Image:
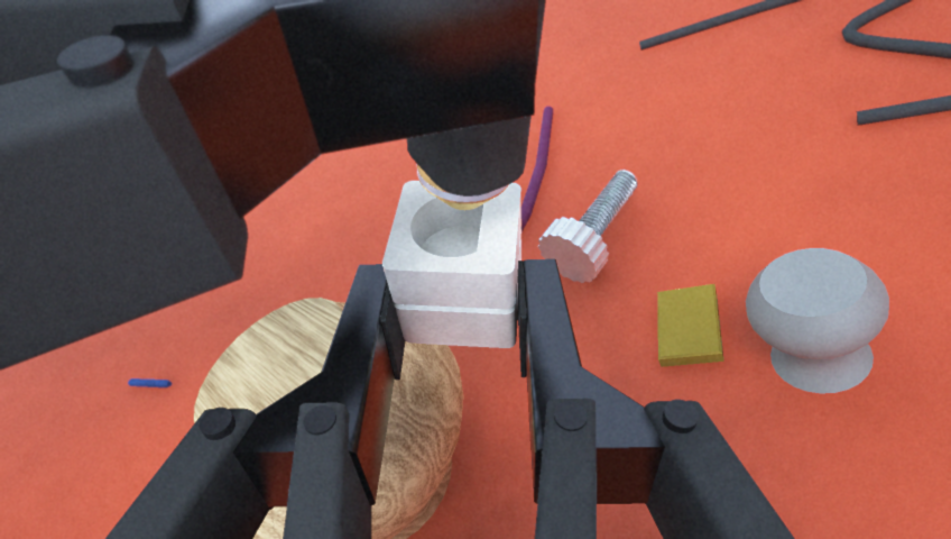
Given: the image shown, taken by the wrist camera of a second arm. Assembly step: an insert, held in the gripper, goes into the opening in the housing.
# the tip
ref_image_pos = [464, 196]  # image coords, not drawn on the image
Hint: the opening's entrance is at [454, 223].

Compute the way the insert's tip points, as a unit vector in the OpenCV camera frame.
[-0.04, 0.66, 0.75]
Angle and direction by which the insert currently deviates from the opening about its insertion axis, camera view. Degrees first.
39.1° counterclockwise
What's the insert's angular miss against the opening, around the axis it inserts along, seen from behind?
39.1 degrees counterclockwise
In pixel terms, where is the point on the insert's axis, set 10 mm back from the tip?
[465, 148]
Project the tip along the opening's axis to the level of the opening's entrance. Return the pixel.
[467, 224]
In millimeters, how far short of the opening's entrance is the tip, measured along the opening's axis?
6.7 mm
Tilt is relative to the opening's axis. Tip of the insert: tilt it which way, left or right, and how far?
6.1° to the right
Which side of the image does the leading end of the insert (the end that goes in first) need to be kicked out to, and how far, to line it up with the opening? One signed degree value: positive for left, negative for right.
-6.1°
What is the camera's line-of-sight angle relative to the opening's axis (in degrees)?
45.1
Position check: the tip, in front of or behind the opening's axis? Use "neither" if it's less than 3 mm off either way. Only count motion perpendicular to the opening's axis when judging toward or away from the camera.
neither
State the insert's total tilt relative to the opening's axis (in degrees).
6.2
